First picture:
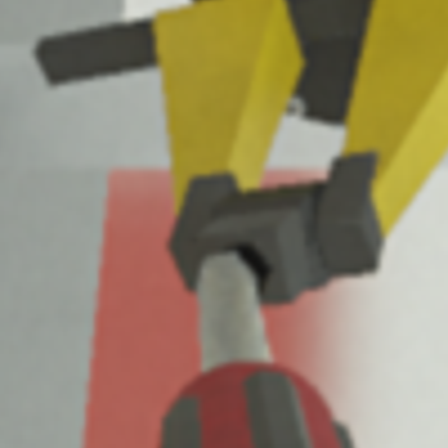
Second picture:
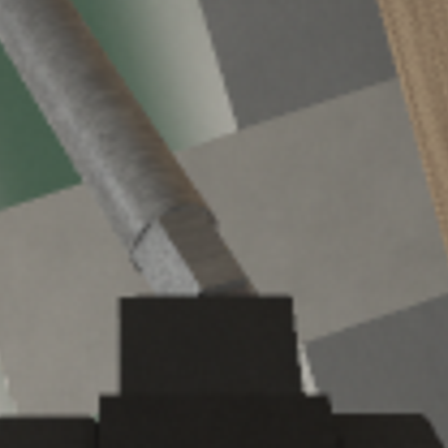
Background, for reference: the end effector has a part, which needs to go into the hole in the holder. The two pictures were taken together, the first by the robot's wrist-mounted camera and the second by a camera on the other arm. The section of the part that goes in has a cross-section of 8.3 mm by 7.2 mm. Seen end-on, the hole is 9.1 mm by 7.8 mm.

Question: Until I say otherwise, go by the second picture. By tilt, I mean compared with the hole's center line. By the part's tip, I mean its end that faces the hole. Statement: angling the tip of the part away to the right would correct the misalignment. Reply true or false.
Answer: false

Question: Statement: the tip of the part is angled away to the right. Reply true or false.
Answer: true

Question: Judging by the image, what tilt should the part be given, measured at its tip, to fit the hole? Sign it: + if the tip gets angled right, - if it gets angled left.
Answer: -21°

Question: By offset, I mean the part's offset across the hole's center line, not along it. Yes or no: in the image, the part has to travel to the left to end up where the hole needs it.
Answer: Yes

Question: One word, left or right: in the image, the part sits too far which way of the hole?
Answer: right

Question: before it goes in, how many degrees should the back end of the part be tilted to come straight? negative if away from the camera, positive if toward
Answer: -4°
